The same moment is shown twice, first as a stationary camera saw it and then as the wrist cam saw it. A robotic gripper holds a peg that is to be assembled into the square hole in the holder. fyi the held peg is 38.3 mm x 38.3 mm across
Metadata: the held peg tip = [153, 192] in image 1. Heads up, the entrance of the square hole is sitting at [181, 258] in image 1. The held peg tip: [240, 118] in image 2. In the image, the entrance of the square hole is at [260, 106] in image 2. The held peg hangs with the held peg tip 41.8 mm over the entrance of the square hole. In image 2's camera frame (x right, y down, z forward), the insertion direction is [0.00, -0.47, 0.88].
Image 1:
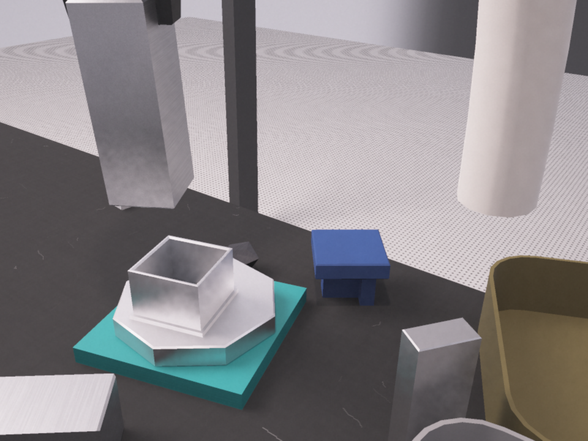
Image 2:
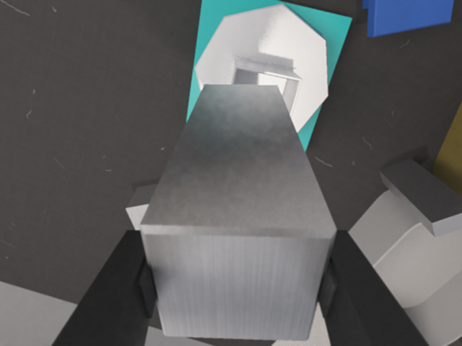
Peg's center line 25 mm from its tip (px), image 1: [147, 153]
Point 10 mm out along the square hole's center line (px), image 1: [180, 244]
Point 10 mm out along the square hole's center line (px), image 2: [261, 110]
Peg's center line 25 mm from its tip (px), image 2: [239, 136]
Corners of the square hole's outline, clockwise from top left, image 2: [237, 68], [298, 81], [281, 139], [225, 128]
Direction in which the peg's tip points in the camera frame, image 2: [0.04, -0.52, 0.85]
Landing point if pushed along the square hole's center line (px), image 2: [238, 100]
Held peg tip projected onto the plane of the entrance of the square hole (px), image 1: [160, 253]
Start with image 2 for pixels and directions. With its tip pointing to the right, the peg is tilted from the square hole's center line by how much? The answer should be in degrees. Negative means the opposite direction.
+2
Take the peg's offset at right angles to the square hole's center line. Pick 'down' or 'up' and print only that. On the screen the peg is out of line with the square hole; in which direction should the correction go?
down
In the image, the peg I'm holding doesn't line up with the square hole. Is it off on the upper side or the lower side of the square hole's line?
upper
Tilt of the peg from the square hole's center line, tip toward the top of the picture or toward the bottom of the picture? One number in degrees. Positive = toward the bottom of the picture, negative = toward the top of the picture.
-3
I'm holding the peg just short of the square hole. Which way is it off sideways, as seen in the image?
Left.
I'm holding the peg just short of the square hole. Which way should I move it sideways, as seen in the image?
Right.
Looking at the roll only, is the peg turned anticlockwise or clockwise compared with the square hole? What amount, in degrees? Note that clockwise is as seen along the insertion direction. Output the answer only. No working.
11° anticlockwise
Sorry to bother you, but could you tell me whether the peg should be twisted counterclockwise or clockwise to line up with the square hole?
Clockwise
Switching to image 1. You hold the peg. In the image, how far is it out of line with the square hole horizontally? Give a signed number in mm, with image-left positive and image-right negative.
+13 mm
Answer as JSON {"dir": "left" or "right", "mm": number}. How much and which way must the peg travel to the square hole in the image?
{"dir": "right", "mm": 13}
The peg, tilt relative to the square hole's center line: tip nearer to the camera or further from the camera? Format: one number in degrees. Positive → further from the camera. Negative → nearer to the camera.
+2
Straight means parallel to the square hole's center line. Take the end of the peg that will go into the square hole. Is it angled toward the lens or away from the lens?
Away from the lens
